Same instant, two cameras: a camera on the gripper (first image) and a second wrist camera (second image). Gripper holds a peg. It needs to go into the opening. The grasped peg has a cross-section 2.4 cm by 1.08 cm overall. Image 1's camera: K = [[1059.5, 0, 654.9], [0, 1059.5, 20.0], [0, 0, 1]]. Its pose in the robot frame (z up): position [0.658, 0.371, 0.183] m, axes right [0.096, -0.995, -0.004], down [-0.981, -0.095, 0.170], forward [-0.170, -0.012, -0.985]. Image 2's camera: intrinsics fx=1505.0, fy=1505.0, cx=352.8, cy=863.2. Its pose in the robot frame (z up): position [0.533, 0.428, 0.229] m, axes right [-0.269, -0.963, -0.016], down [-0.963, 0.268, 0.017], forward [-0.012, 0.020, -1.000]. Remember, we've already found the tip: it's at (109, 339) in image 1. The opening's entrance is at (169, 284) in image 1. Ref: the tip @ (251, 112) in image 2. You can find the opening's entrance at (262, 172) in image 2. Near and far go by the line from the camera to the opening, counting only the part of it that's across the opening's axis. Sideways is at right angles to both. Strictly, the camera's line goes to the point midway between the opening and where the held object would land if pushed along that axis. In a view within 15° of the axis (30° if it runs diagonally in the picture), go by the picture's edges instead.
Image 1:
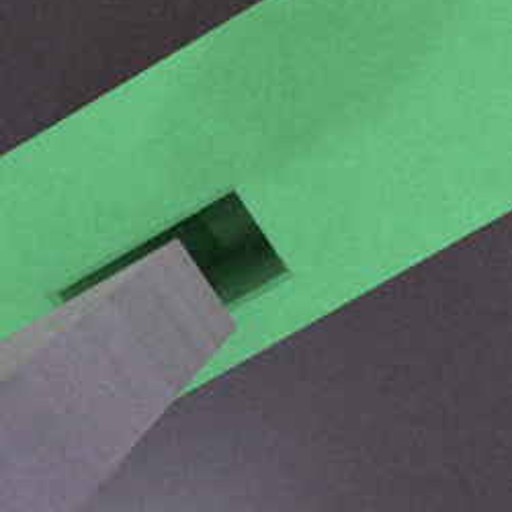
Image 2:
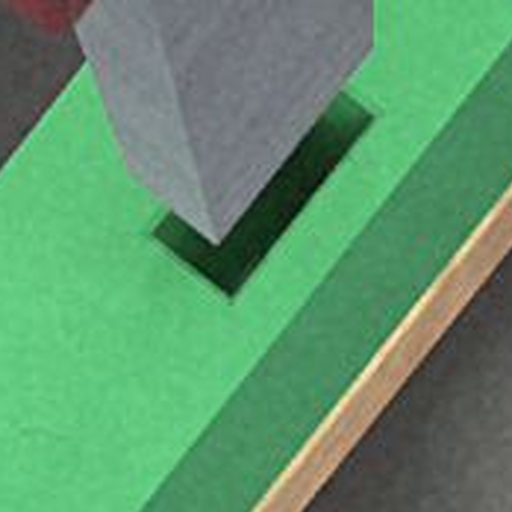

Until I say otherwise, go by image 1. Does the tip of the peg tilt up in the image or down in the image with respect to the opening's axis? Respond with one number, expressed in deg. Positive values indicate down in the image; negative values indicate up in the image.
0
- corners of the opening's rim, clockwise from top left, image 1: (53, 295), (231, 192), (286, 273), (109, 373)
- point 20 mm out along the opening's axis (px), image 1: (72, 372)
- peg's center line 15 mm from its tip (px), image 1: (20, 419)
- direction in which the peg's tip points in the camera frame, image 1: [0.00, -0.17, 0.99]
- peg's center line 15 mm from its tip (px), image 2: (236, 27)
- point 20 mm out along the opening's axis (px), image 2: (245, 75)
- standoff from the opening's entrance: 0.013 m
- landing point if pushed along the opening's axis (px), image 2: (261, 172)
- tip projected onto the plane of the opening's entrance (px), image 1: (168, 284)
